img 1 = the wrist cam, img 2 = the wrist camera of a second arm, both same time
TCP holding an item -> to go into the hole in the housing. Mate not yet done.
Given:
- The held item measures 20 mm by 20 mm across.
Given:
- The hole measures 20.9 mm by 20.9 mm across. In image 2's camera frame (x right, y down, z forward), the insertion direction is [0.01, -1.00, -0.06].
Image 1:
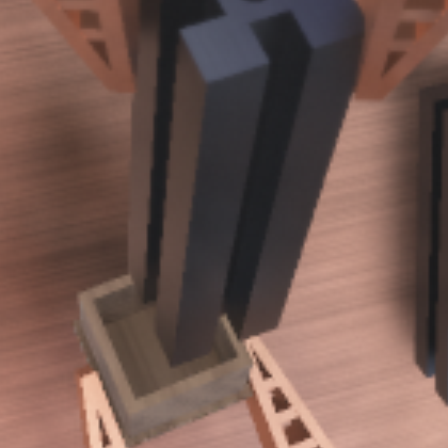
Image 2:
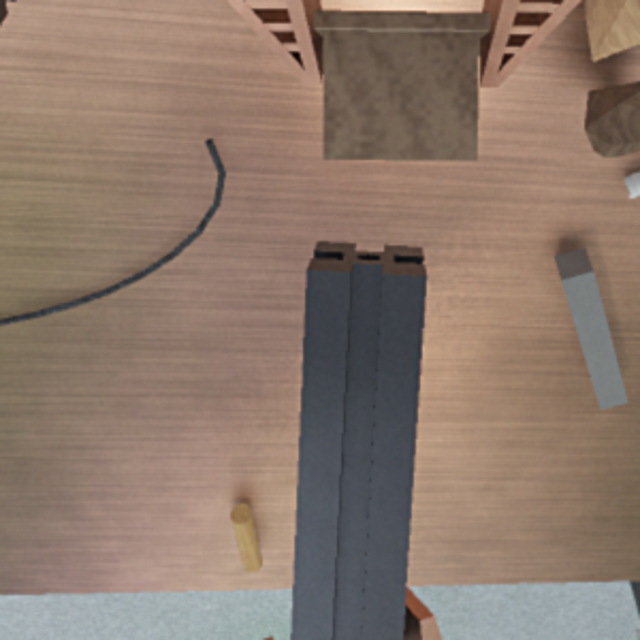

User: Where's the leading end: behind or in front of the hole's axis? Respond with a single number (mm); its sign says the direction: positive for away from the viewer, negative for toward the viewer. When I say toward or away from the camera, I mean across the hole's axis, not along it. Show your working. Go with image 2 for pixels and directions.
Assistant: Image 2: leading end at (368, 257), hole at (400, 157)
Image 1: leading end at (202, 298), hole at (165, 328)
Let g be the gap along the axis, d the offset away from image 2's camera, and s the offset to the right in image 2
s ≈ -5.5 mm
In image 2 it looks 17.8 mm out along the axis: 1.0 g - 0.04 d = 17.8
In image 1 it looks 5.9 mm out along the axis: 0.29 g + 0.84 d - 0.46 s = 5.9
Solving: g = 17.7 mm, d = -2.1 mm
Answer: -2.1
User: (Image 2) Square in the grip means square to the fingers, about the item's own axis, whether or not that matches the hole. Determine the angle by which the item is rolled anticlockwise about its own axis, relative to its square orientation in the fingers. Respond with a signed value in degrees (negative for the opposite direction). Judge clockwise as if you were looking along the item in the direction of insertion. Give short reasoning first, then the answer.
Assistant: Across its leading end, its midline runs from (312, 254) to (424, 260)
Square in the fingers, that would run from (315, 261) to (418, 253)
So it's rolled about 26° anticlockwise
Answer: 26
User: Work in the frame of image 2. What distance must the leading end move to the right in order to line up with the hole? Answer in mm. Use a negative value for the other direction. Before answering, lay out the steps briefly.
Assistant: Leading end at (368, 257), hole at (400, 157)
Gap along the axis ≈ 17.7 mm
Pushed straight in, it lands at (369, 157)
Its miss has a component of 30.9 px to the left
Scale that way ≈ 5.64 px/mm
Offset = 30.9 / 5.64 = 5.5 mm
Answer: 5.5
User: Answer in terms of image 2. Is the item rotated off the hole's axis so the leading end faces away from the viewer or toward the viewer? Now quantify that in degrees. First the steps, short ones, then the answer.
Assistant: Leading end at (368, 257)
50 mm back along its center line: (354, 517)
If it were straight, that would be at (366, 531)
The difference has a component of 13.0 px away from the viewer
At about 2.72 px/mm, that's 13.0 / 2.72 = 4.8 mm
Its rear end leans asin(4.8 / 50) = 6° that way, so its leading end points toward the viewer
Answer: 6° toward
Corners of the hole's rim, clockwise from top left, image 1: (92, 299), (193, 259), (238, 356), (135, 400)
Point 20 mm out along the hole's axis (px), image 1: (169, 295)
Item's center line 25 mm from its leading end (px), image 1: (212, 232)
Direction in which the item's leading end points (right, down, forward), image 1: [-0.06, 0.46, 0.88]
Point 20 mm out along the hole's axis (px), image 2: (399, 268)
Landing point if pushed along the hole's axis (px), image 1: (196, 327)
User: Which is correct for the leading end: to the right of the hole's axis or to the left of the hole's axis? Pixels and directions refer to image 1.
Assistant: Right
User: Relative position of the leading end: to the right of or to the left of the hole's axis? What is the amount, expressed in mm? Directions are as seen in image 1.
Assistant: 5.7 mm right
